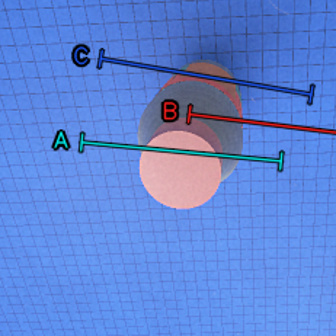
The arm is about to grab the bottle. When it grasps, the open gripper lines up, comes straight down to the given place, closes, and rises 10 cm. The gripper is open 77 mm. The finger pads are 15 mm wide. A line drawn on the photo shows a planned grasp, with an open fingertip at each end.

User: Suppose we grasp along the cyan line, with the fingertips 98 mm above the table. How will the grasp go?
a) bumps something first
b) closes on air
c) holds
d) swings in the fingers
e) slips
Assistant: c
